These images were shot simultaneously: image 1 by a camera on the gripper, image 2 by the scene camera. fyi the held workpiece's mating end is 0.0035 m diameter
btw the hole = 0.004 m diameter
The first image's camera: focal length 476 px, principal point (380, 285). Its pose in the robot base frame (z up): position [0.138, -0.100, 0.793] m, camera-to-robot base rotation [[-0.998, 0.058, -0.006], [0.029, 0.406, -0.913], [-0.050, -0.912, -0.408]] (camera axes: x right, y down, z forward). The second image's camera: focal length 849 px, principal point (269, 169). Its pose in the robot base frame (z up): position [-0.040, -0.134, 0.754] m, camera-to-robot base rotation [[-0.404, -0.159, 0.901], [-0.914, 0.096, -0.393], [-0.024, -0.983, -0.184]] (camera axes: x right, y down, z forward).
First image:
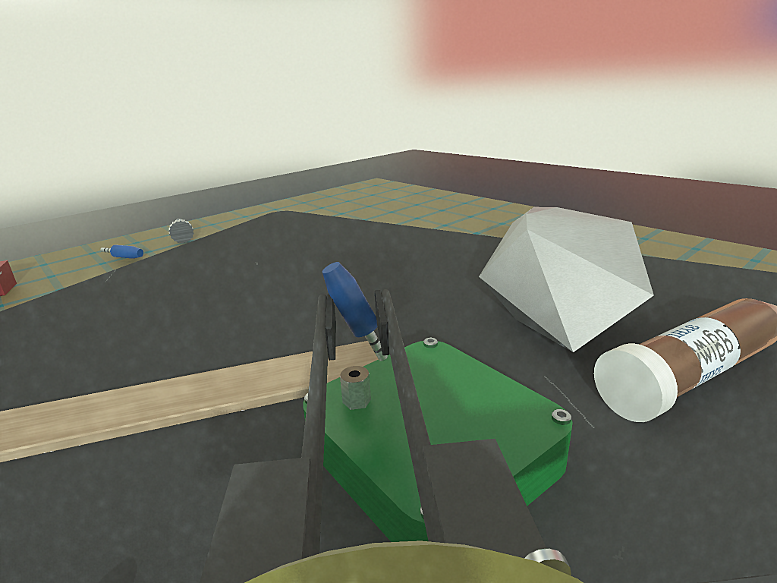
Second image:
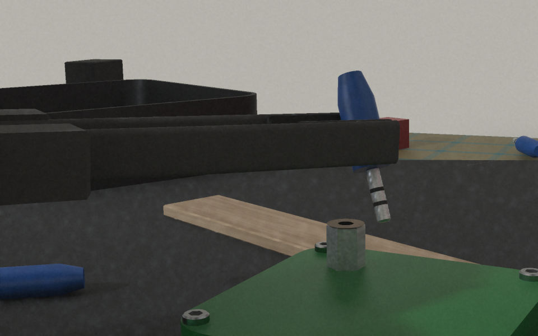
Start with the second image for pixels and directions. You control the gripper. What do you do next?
Swing the held workpiece's back end 13° right and 19° to the near side, pivoting on its tip. Move the held workpiece 9.8 mm left and 6.3 mm to the far side. Then slide it straight in.
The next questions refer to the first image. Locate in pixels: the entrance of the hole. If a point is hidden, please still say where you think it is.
(354, 373)
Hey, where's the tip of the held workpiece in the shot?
(384, 358)
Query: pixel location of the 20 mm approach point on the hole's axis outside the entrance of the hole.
(350, 322)
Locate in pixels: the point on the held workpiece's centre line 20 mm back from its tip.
(358, 314)
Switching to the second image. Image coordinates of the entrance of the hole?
(345, 223)
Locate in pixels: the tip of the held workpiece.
(384, 222)
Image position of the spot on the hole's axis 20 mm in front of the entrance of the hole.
(345, 147)
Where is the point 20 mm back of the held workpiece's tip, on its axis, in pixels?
(366, 145)
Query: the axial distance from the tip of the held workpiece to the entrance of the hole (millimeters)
2.0
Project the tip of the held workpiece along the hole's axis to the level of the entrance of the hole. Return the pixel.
(384, 229)
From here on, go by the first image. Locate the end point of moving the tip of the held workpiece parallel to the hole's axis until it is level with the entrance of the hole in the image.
(384, 363)
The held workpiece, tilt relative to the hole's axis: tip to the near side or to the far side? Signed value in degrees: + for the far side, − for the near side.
1
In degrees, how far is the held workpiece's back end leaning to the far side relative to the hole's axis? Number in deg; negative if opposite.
-1
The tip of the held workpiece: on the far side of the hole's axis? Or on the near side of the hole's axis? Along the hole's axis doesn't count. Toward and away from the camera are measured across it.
Far side
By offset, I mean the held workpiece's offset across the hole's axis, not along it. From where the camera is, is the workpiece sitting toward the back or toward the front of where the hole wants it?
back
